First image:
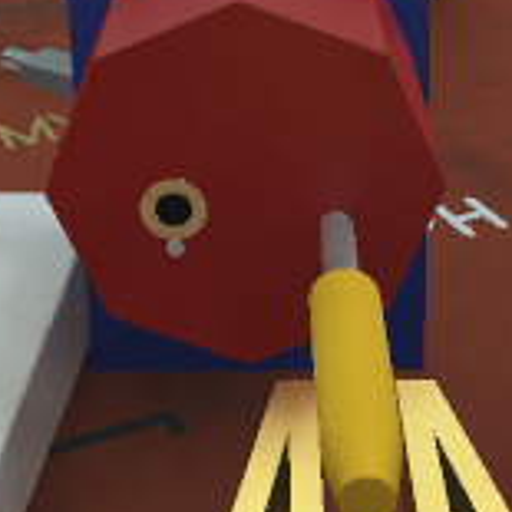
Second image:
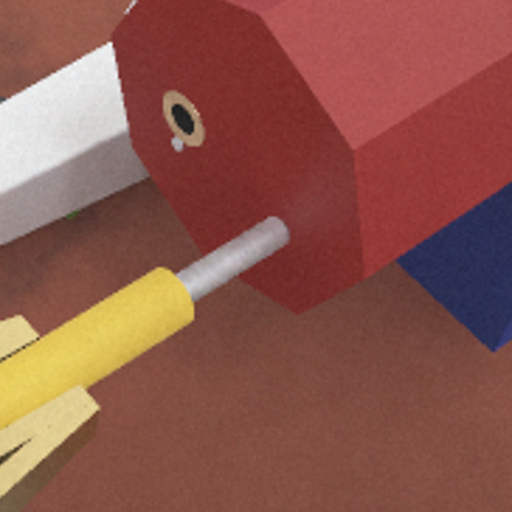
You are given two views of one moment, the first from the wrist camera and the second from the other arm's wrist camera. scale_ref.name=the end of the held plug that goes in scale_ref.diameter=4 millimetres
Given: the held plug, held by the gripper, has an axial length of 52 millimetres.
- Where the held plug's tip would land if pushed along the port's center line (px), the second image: (282, 227)
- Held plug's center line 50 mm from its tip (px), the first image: (365, 489)
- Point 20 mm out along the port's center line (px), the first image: (161, 298)
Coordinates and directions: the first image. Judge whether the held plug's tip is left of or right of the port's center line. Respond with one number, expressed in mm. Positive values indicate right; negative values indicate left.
19.8
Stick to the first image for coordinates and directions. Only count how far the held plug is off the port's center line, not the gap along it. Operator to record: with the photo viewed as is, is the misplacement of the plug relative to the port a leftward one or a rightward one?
Rightward
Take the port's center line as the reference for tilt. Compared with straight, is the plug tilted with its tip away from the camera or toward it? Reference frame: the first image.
It's tilted with its tip away from the camera.
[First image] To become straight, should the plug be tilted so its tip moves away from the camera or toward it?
It should be tilted so its tip moves toward the camera.
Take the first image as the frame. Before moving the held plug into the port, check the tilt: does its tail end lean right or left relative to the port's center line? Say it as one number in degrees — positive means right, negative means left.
0
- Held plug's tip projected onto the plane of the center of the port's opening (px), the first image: (336, 223)
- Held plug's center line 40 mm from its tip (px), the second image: (27, 385)
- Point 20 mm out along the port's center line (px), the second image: (62, 188)
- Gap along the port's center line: 0.2 mm
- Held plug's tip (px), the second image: (281, 228)
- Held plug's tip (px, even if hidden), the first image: (336, 224)
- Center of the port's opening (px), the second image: (183, 119)
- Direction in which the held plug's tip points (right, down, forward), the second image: [0.81, -0.43, 0.40]
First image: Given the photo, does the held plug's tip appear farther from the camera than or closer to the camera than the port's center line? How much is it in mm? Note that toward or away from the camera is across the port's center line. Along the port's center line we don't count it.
Farther, 1.2 mm
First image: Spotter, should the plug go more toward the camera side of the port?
Yes
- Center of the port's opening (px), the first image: (173, 209)
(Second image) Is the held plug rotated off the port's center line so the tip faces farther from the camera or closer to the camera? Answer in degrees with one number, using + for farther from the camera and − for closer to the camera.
2
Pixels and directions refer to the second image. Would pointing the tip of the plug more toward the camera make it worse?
No
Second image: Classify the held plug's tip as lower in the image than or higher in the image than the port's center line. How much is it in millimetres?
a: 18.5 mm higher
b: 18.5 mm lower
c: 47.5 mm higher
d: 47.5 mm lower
b
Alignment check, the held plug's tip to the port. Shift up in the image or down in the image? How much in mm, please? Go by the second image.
Up, 18.5 mm
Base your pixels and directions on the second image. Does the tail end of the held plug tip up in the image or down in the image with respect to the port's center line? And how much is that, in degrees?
Up, 1 degree
